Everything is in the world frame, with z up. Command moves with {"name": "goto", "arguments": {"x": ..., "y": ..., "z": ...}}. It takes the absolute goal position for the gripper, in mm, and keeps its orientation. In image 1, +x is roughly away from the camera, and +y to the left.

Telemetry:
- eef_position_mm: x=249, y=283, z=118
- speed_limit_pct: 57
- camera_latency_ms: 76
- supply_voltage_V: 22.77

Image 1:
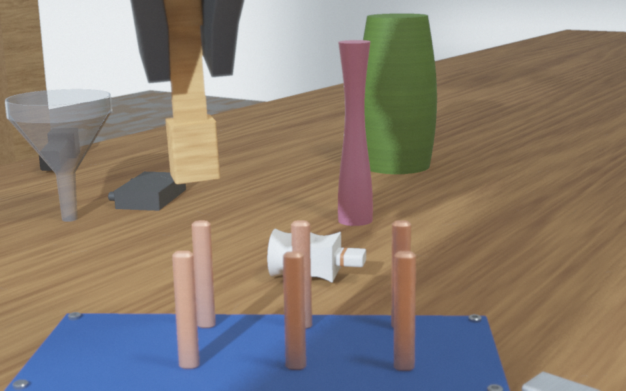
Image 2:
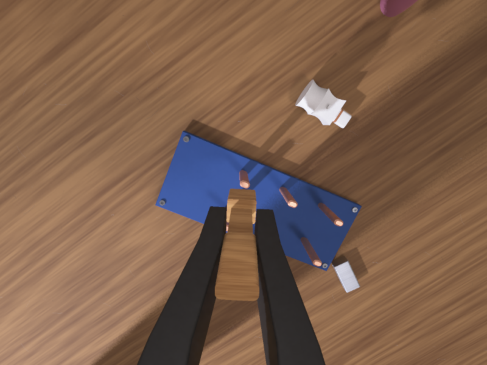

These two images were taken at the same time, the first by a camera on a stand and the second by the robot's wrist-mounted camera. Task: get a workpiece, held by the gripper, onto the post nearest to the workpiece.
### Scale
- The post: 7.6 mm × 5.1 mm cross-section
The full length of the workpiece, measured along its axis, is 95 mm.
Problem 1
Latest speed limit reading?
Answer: 57%
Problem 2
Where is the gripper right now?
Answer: x=249, y=283, z=118
